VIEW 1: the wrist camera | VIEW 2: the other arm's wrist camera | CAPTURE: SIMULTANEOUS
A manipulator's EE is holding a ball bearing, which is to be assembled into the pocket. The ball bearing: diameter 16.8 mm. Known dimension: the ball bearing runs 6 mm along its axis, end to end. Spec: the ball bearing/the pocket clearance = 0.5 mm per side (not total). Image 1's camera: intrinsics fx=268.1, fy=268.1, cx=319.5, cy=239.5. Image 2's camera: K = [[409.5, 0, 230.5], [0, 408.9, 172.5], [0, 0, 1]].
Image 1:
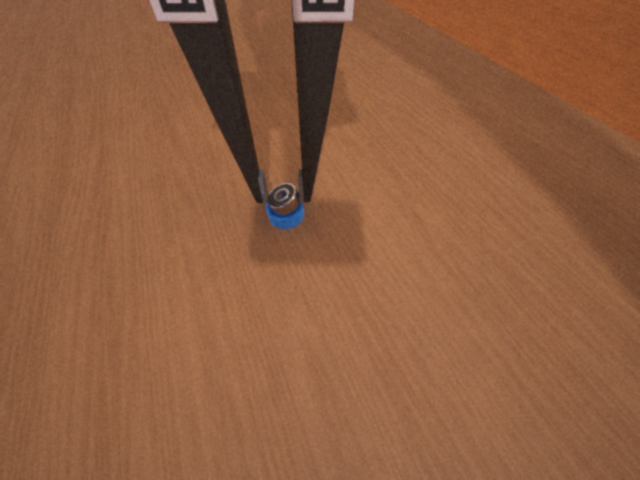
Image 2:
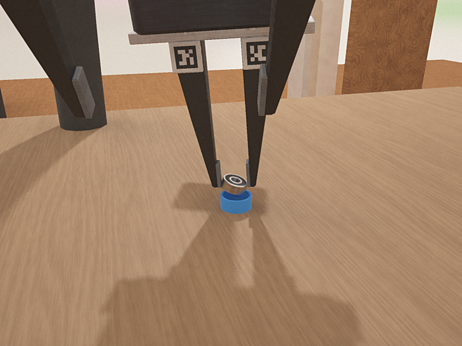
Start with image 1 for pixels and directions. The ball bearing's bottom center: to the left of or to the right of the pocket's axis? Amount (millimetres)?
1.7 mm right
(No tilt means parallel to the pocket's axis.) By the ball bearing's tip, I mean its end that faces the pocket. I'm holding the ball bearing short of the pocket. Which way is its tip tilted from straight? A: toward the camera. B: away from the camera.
A
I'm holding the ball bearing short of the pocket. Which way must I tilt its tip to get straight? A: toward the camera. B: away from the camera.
B
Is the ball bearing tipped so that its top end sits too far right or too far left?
left
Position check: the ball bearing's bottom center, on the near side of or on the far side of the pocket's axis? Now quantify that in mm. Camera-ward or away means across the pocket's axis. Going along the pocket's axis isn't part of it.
1.7 mm to the near side
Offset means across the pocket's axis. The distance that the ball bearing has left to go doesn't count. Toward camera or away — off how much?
1.7 mm toward the camera.
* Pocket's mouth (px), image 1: (284, 205)
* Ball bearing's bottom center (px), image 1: (286, 201)
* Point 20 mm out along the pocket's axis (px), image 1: (276, 178)
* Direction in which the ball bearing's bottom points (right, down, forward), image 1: [0.33, 0.51, 0.79]
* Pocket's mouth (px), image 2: (236, 194)
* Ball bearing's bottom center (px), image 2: (233, 188)
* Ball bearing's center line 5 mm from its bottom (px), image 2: (235, 181)
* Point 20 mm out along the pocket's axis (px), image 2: (236, 166)
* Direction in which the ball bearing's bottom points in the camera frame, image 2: [-0.27, 0.87, 0.42]
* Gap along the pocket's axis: 4.0 mm
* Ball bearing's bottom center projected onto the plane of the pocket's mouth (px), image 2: (233, 193)
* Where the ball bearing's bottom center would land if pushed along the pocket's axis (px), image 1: (287, 206)
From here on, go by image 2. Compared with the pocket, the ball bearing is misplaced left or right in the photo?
Left
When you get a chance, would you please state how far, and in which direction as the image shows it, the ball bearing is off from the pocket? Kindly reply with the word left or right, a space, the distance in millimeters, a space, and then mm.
left 2.0 mm
